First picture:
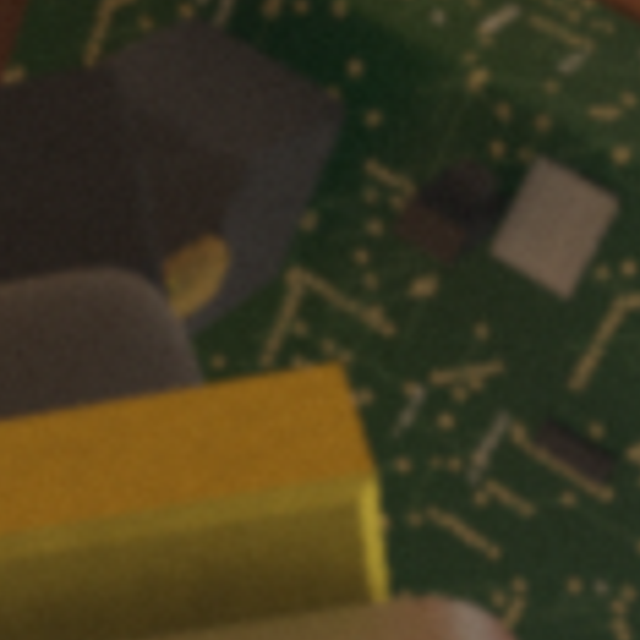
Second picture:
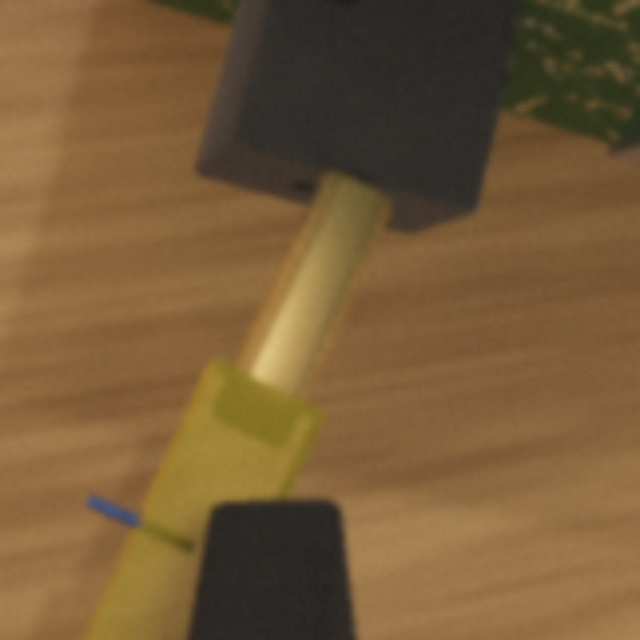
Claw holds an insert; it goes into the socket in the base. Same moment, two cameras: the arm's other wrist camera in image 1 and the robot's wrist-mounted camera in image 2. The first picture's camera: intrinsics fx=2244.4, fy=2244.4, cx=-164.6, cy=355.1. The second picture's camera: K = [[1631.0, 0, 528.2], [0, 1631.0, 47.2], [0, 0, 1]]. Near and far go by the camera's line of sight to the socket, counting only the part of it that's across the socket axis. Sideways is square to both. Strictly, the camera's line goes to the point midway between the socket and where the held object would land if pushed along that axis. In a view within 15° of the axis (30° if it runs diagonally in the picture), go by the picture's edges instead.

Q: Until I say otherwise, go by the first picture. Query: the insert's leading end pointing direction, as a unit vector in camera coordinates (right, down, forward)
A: [0.47, -0.26, 0.84]

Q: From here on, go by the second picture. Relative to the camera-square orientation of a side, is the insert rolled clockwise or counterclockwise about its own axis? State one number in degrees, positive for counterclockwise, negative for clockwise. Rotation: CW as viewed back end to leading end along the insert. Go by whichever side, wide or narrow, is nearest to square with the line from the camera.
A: -10

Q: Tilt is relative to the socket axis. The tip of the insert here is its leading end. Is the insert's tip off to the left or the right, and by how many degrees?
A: The right, 10°

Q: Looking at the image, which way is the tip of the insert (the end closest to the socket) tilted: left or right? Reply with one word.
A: right

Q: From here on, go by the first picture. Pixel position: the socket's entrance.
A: (126, 212)

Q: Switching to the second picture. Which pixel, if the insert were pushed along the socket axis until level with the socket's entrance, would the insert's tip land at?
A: (360, 179)

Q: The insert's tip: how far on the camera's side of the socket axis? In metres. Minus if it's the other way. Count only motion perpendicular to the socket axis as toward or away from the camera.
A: 0.0082

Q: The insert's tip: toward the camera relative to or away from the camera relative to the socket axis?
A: Toward

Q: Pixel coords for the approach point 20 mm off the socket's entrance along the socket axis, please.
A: (265, 452)

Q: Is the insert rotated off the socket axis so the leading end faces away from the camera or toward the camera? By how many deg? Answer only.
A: Away, 9 deg

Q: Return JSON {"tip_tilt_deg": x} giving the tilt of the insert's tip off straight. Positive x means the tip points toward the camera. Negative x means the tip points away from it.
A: {"tip_tilt_deg": -9}

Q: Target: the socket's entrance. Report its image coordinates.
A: (330, 193)

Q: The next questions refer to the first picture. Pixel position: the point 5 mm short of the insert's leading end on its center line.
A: (183, 283)

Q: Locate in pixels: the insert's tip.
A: (205, 269)

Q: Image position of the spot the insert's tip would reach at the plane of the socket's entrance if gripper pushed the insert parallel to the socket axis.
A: (209, 266)

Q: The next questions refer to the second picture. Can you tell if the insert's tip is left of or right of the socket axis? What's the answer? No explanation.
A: Right

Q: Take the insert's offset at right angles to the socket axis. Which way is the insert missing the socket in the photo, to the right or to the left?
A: It's missing it to the right.

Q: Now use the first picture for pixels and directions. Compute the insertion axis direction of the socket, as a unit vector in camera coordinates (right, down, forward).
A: [0.62, -0.37, 0.69]

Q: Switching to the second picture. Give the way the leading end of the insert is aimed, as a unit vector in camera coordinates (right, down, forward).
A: [0.35, -0.82, 0.46]

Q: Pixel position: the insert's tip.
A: (358, 189)

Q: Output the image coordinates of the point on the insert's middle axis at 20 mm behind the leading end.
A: (241, 444)

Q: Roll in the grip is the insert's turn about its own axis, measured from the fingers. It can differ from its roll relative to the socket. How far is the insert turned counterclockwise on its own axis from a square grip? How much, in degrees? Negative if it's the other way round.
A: -25

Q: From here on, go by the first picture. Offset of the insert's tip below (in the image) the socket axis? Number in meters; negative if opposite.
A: 0.0073

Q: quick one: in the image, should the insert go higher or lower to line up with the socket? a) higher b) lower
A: a
